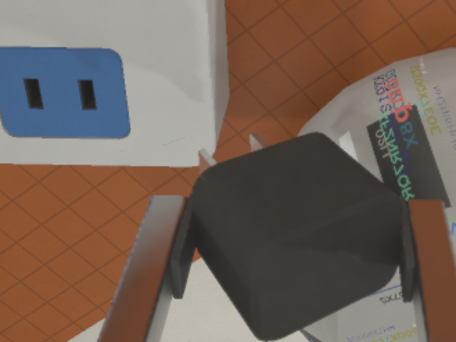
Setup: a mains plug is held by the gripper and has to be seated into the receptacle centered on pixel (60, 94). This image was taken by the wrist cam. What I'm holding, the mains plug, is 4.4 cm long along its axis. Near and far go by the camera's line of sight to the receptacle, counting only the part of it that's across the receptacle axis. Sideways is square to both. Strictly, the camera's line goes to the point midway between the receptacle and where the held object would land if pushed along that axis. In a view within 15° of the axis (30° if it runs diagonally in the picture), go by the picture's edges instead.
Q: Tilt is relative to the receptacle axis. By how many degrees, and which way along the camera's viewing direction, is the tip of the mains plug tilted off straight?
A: 18° away from the camera
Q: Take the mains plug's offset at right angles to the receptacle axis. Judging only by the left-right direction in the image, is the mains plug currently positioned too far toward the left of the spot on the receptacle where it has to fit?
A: No
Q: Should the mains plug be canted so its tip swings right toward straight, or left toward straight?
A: Right
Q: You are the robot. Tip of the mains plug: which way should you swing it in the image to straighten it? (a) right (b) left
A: a
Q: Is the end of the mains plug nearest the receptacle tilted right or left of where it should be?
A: left
